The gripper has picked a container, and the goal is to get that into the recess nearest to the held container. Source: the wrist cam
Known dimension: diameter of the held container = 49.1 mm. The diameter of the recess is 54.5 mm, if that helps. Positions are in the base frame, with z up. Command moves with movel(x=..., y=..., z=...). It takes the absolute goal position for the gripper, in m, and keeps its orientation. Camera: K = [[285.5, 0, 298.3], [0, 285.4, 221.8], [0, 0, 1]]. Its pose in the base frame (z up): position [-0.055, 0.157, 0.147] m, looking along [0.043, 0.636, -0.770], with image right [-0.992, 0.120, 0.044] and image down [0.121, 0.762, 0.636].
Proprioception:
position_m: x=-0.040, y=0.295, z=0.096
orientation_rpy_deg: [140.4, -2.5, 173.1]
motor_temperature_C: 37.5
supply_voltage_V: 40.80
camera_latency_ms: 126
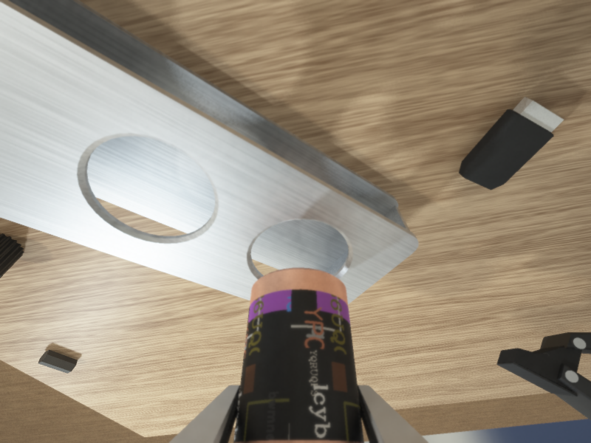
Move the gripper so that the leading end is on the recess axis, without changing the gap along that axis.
movel(x=-0.042, y=0.289, z=0.096)

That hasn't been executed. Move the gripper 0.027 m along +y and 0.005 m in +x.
movel(x=-0.035, y=0.322, z=0.096)
